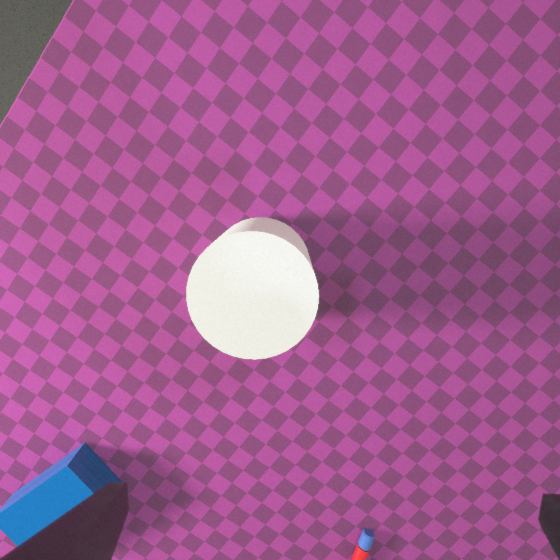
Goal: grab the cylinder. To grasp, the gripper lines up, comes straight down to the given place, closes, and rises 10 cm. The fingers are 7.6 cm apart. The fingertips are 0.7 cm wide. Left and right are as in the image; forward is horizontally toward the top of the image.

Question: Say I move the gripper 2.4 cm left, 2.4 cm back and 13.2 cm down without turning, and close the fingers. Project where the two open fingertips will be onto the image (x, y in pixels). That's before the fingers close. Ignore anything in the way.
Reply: [178, 346] and [332, 349]

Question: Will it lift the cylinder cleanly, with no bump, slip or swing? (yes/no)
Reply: no

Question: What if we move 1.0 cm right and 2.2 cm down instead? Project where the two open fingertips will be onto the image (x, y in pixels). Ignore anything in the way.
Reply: [204, 429] and [530, 437]
